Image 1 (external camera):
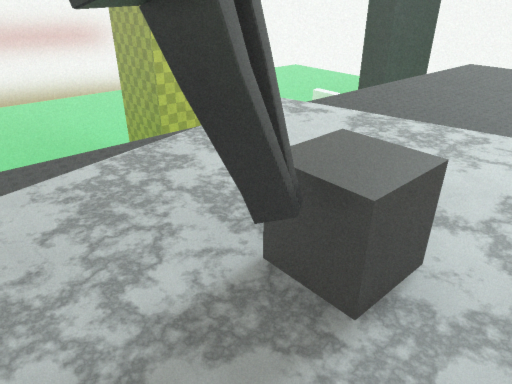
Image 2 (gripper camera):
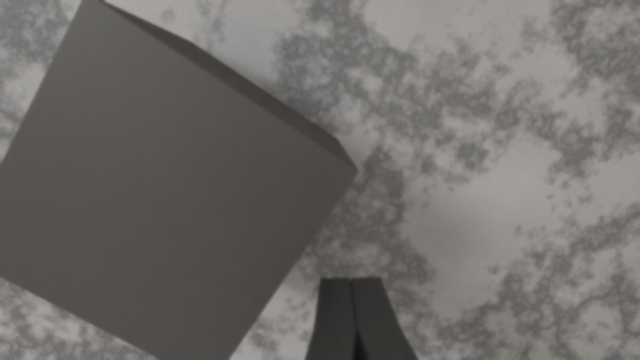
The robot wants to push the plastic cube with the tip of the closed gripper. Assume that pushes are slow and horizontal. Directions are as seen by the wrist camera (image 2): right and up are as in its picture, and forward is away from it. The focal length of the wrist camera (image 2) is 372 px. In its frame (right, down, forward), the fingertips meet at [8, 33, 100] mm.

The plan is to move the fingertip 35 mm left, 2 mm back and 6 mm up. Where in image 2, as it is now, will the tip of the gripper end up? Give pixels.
[216, 283]

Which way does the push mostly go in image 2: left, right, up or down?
left

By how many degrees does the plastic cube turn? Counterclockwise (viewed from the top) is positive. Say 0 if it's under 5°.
-18

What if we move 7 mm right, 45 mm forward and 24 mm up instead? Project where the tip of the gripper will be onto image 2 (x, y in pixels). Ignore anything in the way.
[358, 203]

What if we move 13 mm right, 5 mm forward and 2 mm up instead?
[393, 291]

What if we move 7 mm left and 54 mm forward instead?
[322, 260]

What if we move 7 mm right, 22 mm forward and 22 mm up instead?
[364, 213]

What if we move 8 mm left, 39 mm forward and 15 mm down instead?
[320, 309]

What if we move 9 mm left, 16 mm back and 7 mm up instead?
[313, 296]
